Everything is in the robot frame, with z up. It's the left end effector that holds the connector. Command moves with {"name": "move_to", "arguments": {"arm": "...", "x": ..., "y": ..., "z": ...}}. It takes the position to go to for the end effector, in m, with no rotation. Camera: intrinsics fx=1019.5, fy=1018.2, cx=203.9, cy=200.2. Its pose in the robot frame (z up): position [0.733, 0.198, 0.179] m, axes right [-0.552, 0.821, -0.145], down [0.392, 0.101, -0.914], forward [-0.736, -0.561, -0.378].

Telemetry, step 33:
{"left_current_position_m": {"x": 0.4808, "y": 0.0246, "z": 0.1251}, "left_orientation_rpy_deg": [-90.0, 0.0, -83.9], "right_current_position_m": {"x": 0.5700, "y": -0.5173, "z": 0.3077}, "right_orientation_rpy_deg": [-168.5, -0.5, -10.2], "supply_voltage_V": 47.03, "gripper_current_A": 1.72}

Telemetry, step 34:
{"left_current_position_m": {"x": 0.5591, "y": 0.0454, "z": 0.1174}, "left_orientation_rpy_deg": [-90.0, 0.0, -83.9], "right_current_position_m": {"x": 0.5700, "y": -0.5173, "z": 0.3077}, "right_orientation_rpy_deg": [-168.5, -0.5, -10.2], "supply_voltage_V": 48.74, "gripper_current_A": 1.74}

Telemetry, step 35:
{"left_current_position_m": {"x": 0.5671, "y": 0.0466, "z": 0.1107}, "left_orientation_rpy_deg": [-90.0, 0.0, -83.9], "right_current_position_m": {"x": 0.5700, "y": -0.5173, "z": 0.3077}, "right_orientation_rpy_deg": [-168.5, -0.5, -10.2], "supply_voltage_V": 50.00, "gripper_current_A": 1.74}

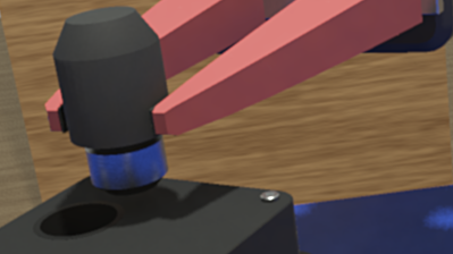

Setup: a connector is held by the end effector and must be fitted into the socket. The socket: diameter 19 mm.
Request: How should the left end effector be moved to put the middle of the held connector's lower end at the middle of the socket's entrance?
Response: {"name": "move_to", "arguments": {"arm": "left", "x": 0.5772, "y": 0.0367, "z": 0.1047}}
